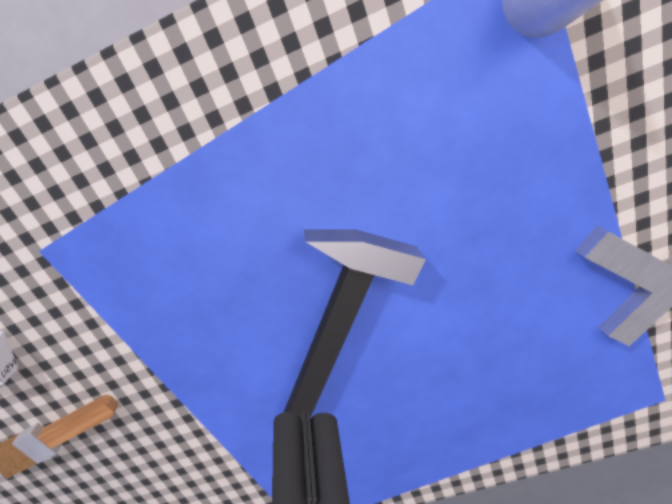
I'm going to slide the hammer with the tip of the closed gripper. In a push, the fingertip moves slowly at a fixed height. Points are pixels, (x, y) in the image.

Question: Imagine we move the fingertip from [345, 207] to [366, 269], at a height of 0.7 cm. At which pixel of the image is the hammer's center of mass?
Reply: [364, 267]

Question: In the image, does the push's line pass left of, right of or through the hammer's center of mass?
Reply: Through it

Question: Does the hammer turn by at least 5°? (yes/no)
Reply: no
